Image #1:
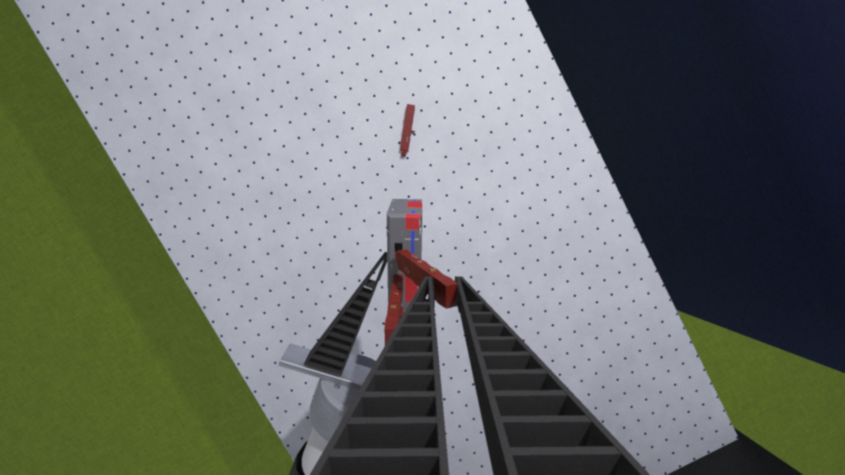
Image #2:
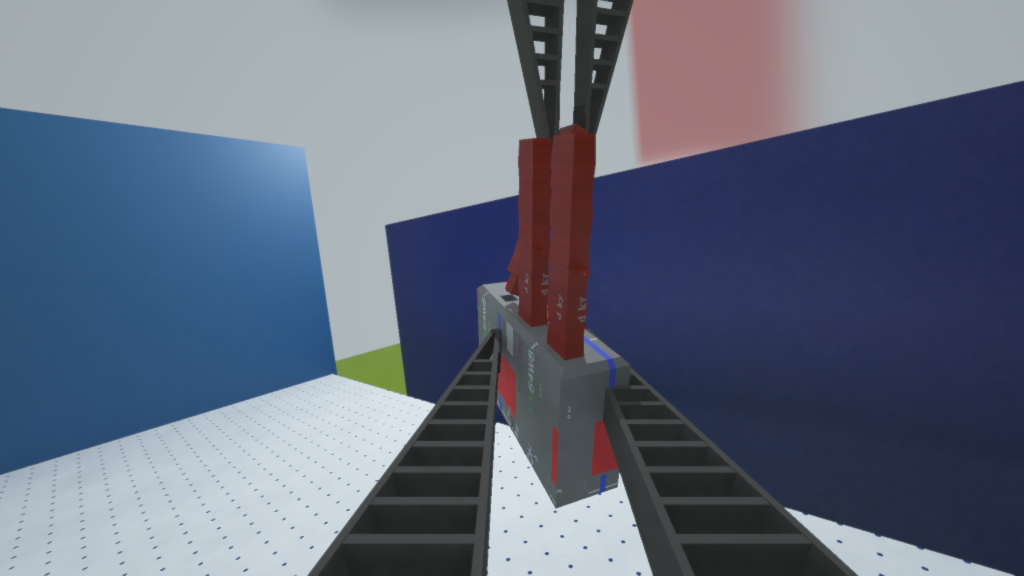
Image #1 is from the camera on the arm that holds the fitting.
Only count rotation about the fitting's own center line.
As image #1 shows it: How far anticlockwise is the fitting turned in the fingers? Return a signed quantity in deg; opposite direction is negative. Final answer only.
1.1
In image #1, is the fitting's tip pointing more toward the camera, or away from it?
Away
